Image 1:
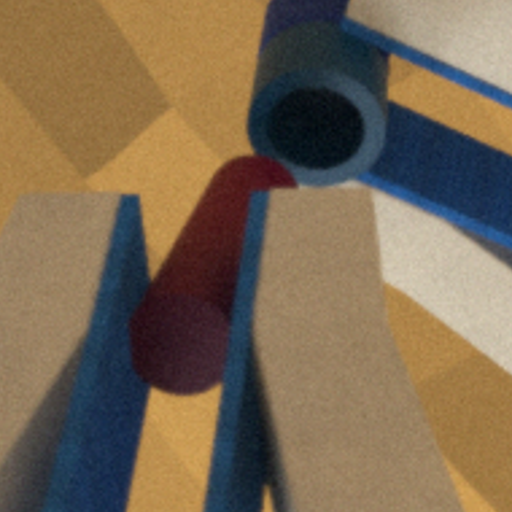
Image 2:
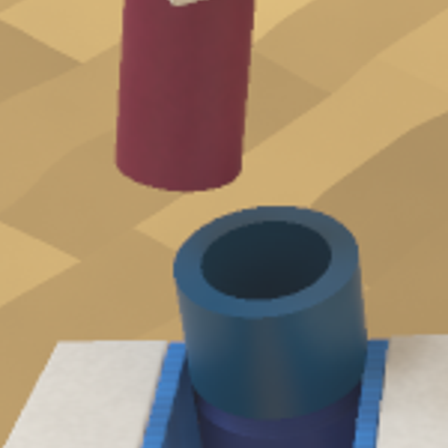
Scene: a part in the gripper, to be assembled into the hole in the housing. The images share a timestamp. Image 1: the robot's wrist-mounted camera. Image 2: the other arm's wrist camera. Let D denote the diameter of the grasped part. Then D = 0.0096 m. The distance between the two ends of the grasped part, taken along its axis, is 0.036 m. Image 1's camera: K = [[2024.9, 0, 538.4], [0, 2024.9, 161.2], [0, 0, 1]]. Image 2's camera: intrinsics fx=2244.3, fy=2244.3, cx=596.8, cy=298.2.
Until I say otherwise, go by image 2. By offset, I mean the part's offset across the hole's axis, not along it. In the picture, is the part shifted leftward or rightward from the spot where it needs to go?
It's shifted leftward.

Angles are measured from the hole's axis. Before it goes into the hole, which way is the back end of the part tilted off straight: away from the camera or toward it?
The back end is tilted 8° away from the camera.

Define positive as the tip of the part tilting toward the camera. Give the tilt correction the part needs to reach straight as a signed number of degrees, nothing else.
-8

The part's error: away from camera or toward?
Away from the camera.

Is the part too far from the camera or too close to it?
Too far from the camera, by 4.8 mm.

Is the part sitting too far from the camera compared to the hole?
Yes

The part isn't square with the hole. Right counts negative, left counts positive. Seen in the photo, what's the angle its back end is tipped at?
-11°
